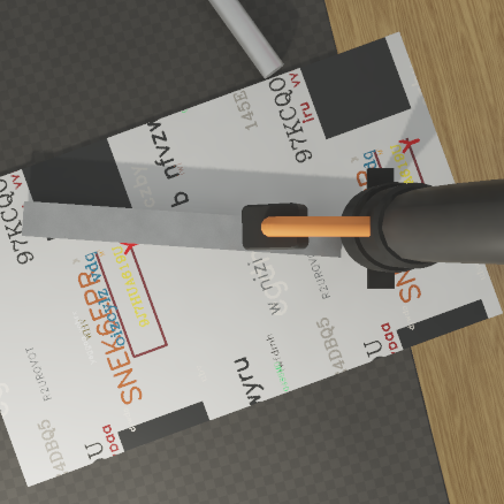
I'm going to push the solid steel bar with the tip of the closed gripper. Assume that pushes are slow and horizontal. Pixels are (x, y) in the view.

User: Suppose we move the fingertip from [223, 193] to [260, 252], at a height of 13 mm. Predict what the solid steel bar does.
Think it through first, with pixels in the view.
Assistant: In the view, it goes mostly down.
The center of mass is at [182, 229].
The push's line passes right of the center of mass.
Pushing down, right of the center of mass, turns it clockwise.
Answer: It slides, and turns clockwise by about 15° (seen from above).
